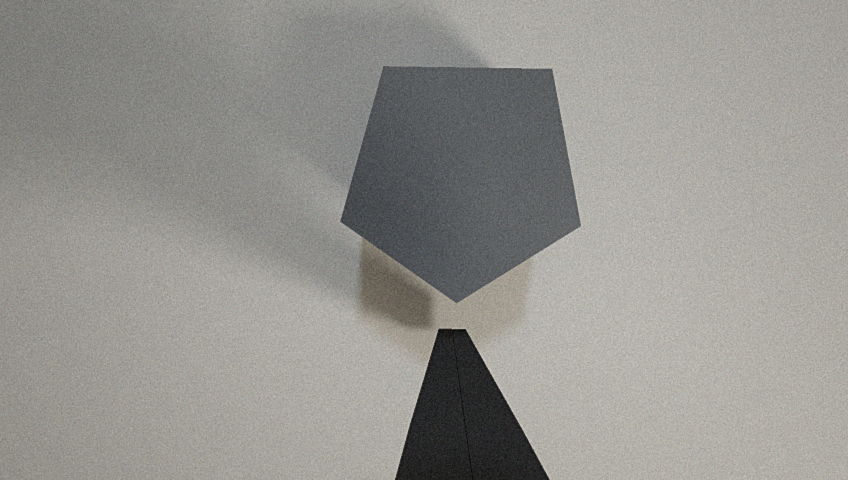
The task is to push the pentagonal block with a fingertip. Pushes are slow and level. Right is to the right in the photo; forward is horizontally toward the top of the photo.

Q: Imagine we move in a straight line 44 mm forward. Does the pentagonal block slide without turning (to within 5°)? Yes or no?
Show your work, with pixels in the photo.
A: The push goes from (451, 344) to (454, 236).
In the photo, it goes mostly up.
The center of mass is at (456, 178).
The push's line passes through the center of mass.
Pushing up, through the center of mass, slides it with almost no turn.
Answer: Yes
